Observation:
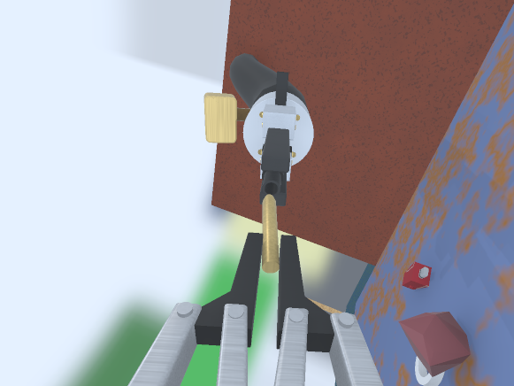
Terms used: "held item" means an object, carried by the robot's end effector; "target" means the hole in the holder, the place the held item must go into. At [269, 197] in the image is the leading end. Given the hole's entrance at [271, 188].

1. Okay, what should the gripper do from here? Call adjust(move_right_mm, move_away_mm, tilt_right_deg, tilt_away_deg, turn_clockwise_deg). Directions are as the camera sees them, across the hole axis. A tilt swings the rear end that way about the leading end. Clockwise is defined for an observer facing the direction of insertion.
adjust(0.6, -2.2, -4, -7, 0)
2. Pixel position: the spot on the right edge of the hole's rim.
[278, 189]
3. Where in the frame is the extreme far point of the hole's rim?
[270, 194]
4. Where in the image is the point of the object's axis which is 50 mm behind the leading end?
[270, 267]
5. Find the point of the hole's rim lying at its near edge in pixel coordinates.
[271, 182]
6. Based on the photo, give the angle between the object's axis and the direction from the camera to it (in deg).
35°
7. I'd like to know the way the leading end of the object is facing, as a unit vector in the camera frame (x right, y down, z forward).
[-0.05, -0.61, 0.79]
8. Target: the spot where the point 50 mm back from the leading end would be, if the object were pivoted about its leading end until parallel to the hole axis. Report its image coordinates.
[262, 256]
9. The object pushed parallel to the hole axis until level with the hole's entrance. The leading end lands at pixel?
[269, 192]
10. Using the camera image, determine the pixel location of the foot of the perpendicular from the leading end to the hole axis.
[270, 194]
